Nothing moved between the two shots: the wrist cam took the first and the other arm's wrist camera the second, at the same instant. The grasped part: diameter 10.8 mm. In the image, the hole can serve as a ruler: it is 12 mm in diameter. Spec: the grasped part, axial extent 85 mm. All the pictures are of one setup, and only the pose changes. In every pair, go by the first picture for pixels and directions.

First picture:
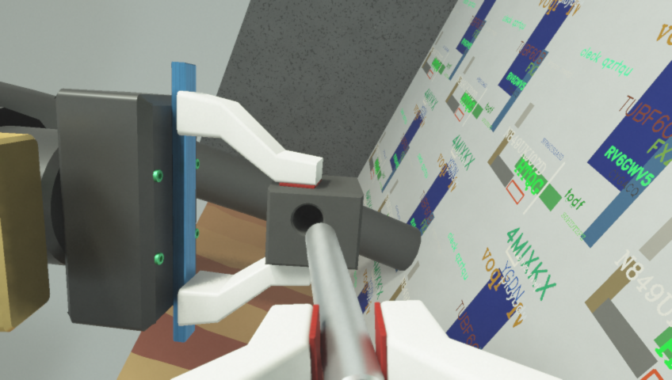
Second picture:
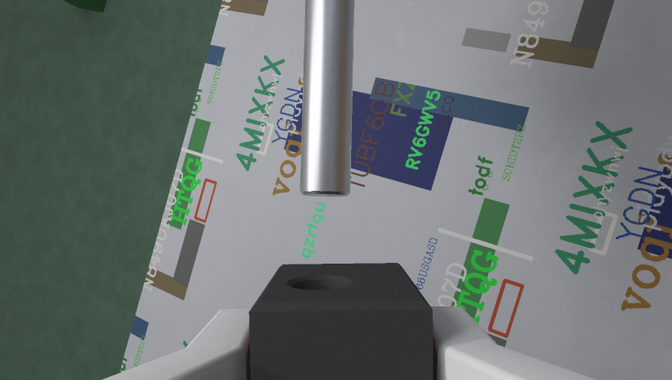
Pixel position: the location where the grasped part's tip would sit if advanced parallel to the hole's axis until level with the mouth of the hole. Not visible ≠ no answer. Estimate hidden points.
(321,223)

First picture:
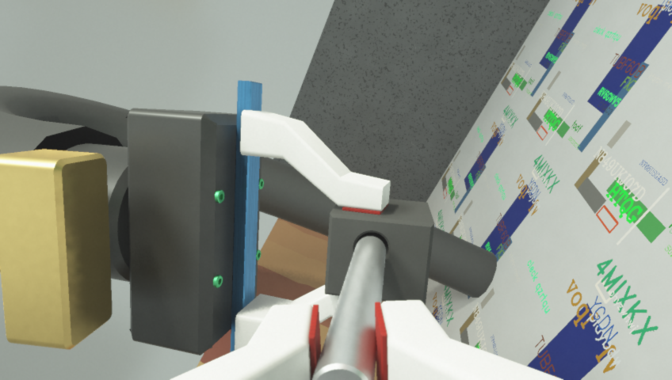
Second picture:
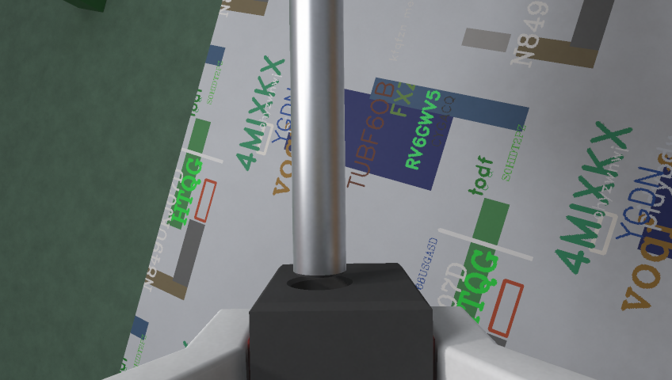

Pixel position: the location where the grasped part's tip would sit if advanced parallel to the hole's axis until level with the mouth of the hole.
(370,248)

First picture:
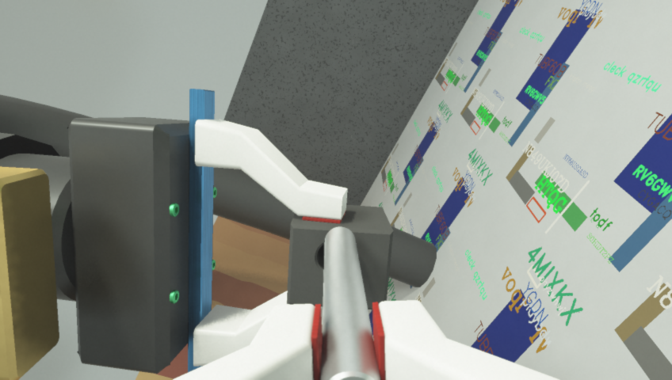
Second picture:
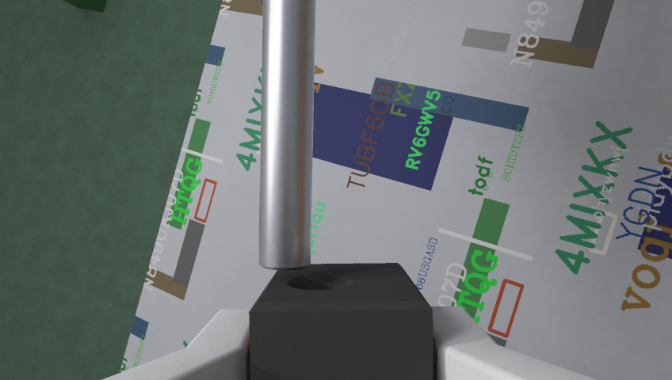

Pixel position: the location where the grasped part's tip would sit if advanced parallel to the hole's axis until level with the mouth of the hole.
(339,238)

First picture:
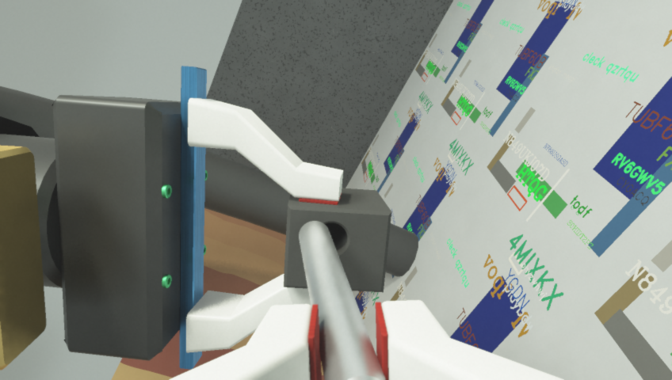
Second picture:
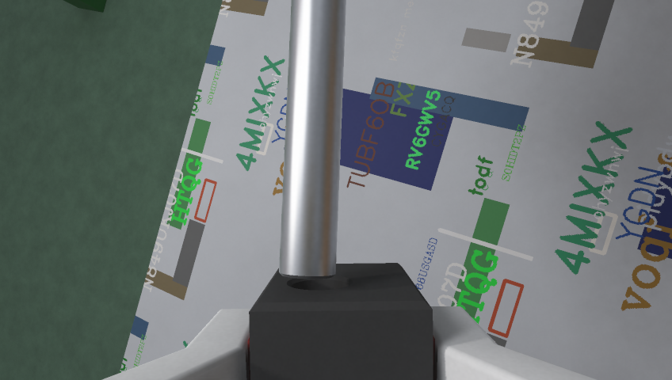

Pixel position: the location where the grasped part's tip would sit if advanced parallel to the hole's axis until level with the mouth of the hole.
(314,232)
